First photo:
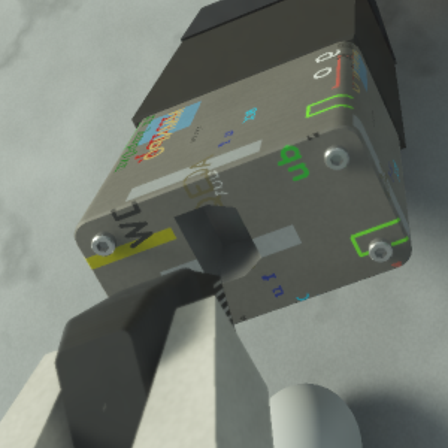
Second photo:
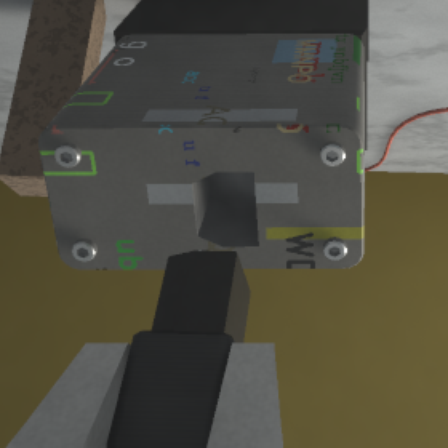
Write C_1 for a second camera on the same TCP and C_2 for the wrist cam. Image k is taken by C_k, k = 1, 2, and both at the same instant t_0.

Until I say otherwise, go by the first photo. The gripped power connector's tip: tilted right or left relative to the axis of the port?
Right

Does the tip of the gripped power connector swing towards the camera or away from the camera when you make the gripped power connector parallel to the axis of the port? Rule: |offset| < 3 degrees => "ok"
Towards

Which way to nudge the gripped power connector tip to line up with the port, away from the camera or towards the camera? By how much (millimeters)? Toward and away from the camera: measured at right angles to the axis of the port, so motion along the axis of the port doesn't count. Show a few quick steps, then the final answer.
The first photo: tip at (199, 321), port at (220, 242)
The second photo: tip at (210, 270), port at (225, 210)
Let g be the gap along the axis, d the offset away from the first photo's camera, and s the offset to the right in the first photo
s ≈ 0.2 mm
In the first photo it looks 12.2 mm out along the axis: 0.62 g + 0.79 d = 12.2
In the second photo it looks 9.4 mm out along the axis: 0.63 g - 0.73 d - 0.28 s = 9.4
Solving: g = 17.2 mm, d = 1.9 mm
Answer: Towards, 1.9 mm
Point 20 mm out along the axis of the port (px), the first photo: (197, 324)
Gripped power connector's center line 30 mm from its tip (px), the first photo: (110, 398)
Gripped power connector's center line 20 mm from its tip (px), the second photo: (183, 414)
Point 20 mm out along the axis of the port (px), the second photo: (200, 291)
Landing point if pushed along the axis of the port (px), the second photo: (230, 202)
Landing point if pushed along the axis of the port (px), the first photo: (219, 251)
